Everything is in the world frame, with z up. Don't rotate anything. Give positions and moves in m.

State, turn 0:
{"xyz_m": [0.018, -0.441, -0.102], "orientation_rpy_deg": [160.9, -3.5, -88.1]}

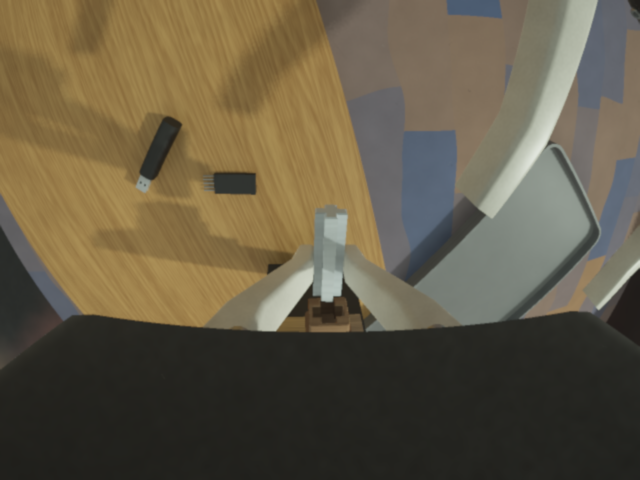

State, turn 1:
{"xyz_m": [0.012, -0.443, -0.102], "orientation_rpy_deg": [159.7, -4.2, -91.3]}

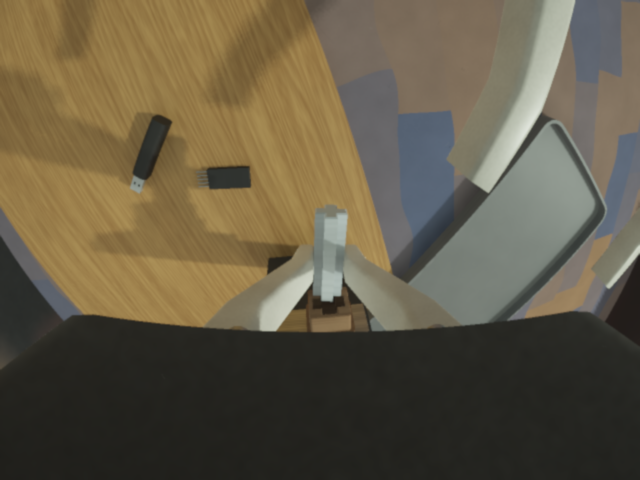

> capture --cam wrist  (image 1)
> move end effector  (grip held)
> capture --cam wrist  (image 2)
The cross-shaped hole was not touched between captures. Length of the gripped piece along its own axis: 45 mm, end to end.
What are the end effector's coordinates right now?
[0.012, -0.443, -0.102]

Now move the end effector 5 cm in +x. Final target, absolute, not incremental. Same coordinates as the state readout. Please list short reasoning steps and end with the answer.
Now at [0.012, -0.443, -0.102]
Move by [0.050, 0.000, 0.000]
x: 0.012 + 0.050 = 0.062
y: -0.443 + 0.000 = -0.443
z: -0.102 + 0.000 = -0.102
Answer: [0.062, -0.443, -0.102]

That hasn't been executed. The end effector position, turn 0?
[0.018, -0.441, -0.102]
